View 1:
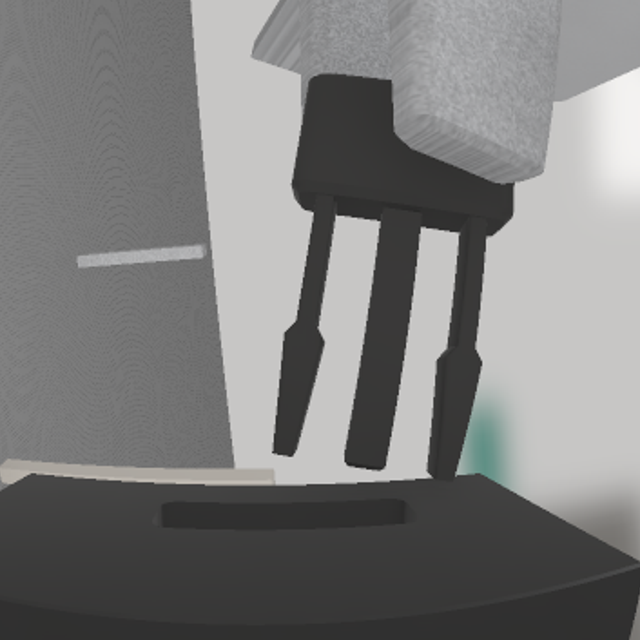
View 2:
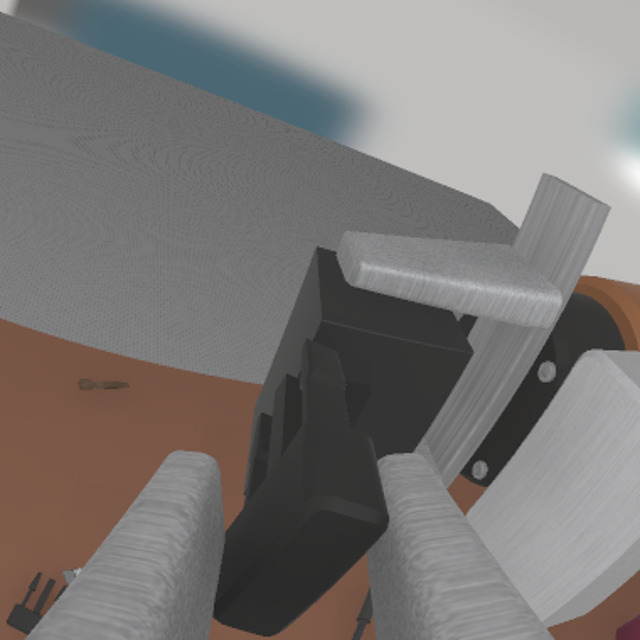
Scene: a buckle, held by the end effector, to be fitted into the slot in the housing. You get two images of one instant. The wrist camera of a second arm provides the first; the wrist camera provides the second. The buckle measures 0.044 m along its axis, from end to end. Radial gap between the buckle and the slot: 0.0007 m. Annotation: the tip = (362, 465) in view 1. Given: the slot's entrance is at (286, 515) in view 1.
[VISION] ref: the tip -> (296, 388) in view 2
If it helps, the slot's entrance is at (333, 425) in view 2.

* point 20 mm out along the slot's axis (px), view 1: (286, 291)
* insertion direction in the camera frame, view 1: [0.00, 0.99, -0.11]
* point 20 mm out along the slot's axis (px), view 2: (339, 505)
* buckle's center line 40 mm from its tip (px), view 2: (292, 555)
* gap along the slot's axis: 2 mm
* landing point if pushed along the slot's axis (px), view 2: (296, 381)
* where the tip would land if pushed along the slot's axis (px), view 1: (362, 482)
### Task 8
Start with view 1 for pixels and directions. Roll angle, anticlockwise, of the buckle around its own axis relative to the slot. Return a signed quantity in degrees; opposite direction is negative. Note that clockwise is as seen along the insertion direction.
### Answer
-9.6
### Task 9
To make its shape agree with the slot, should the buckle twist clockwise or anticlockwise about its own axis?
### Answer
anticlockwise
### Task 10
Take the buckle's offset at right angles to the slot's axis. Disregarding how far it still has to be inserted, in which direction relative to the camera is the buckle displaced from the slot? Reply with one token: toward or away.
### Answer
away
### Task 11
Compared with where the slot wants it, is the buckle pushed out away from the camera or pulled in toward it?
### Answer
Pushed out
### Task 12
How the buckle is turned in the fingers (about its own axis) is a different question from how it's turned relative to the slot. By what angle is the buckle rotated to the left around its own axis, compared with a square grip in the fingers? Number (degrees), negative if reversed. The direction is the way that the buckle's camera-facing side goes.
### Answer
27.0
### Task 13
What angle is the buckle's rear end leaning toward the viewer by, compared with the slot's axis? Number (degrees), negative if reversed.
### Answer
-4.7
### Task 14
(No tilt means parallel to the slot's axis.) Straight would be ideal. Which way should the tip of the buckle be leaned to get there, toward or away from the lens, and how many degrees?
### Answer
Away from the lens, 4.7°
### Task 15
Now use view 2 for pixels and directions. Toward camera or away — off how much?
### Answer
12 mm toward the camera.
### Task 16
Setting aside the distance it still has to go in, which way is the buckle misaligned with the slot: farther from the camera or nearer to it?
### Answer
Nearer
